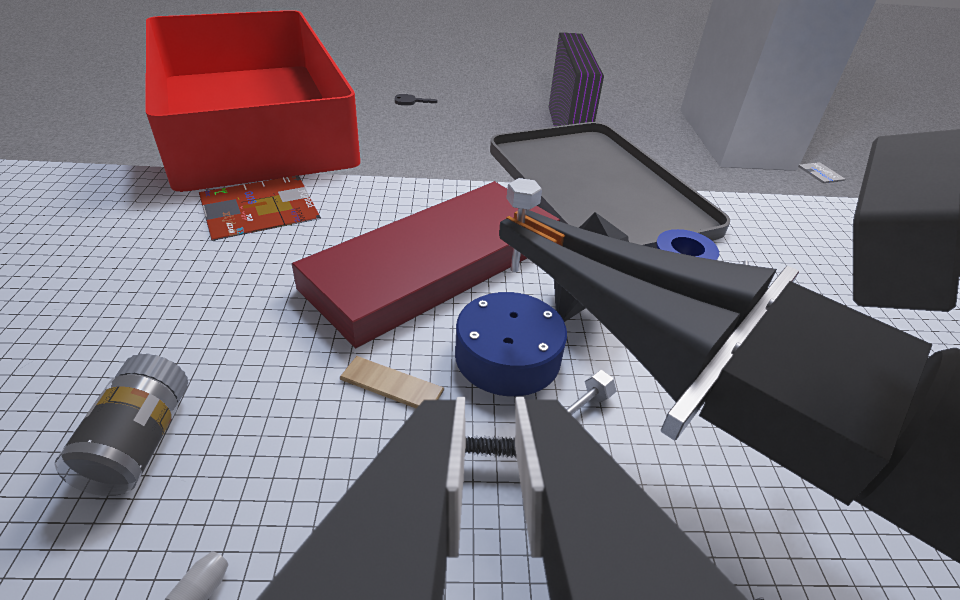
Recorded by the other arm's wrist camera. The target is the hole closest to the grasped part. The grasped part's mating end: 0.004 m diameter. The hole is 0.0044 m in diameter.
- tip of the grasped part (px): (514, 270)
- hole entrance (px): (513, 314)
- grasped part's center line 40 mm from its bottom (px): (523, 201)
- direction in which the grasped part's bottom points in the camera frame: [-0.06, 0.76, 0.65]
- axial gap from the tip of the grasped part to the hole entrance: 34 mm
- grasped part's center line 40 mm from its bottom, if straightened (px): (523, 201)
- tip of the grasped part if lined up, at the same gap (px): (520, 266)
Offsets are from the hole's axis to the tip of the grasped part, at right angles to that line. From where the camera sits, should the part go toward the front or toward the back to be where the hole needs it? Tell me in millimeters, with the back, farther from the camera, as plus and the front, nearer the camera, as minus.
+4 mm
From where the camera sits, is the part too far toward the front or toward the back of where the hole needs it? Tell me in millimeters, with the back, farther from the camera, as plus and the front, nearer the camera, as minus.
-4 mm
